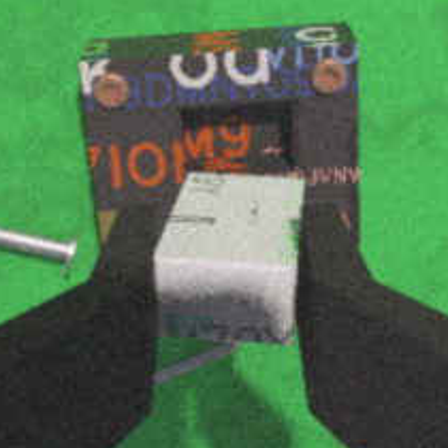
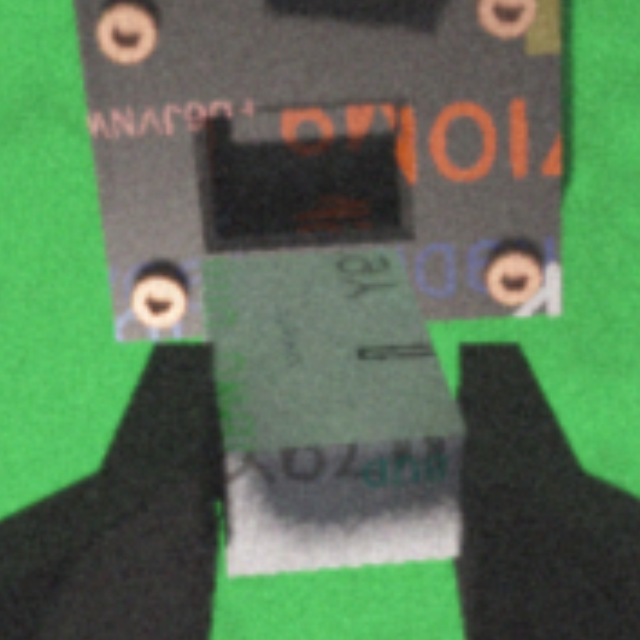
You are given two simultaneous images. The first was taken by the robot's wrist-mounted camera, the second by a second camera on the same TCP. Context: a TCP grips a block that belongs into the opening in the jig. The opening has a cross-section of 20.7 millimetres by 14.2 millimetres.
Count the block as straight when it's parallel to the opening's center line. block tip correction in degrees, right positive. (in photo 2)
8
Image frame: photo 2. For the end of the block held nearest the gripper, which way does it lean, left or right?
right
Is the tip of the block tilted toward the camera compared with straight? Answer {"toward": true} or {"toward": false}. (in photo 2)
{"toward": true}
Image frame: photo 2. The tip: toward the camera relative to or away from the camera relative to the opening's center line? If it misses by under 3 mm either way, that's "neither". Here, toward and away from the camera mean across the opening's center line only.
neither
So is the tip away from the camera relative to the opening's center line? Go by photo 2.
yes
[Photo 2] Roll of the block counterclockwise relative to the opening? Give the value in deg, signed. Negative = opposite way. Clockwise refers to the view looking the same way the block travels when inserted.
-4
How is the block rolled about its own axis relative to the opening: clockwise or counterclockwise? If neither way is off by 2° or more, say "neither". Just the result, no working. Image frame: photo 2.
clockwise
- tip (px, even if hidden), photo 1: [245, 208]
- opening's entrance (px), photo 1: [238, 145]
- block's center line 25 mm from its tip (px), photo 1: [227, 285]
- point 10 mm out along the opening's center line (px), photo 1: [239, 168]
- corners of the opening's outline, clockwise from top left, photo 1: [179, 114], [292, 106], [295, 176], [186, 183]
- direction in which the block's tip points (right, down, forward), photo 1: [0.13, -0.29, 0.95]
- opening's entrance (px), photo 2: [304, 176]
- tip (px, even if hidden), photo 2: [298, 305]
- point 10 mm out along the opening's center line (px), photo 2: [303, 212]
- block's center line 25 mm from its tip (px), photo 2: [338, 472]
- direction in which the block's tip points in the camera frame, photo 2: [-0.13, -0.43, 0.89]
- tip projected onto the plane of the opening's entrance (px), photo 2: [300, 191]
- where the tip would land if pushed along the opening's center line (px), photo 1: [240, 137]
